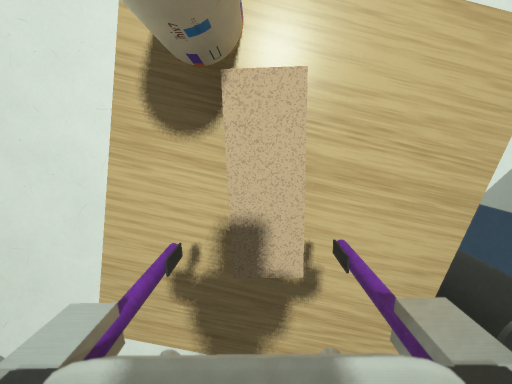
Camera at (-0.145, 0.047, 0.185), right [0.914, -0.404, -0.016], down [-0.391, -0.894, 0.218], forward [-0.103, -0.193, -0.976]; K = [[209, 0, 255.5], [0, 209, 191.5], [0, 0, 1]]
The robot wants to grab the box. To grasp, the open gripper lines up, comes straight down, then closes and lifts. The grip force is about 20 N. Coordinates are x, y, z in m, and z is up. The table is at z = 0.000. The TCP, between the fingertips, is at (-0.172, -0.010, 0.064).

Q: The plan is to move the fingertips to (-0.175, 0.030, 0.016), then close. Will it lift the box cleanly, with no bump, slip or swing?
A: No

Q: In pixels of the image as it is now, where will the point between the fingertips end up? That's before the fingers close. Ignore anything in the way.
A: (234, 180)

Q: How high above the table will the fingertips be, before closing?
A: 0.016 m
